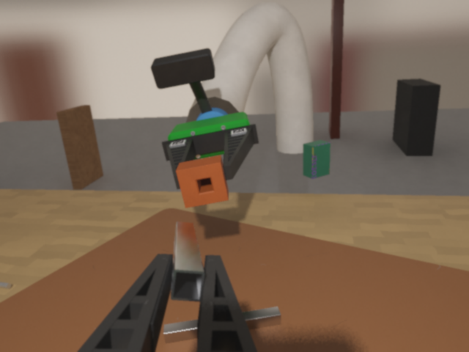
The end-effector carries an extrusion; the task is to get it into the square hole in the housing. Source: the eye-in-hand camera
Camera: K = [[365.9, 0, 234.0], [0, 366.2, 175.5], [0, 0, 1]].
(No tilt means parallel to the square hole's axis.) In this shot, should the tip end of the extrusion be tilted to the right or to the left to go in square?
It should be tilted to the right.
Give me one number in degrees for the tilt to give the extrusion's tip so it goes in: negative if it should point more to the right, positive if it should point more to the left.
-4.0°
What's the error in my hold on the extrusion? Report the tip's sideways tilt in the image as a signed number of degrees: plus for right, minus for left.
-4.0°
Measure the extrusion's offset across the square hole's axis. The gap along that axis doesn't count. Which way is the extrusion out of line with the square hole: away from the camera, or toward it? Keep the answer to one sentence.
It is out of line away from the camera.
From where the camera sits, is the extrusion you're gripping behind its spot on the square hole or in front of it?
Behind
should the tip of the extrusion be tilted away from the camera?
no
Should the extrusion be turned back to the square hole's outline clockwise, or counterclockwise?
counterclockwise
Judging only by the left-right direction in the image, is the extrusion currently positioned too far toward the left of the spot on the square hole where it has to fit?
Yes
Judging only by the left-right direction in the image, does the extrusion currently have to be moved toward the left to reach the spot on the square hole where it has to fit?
No
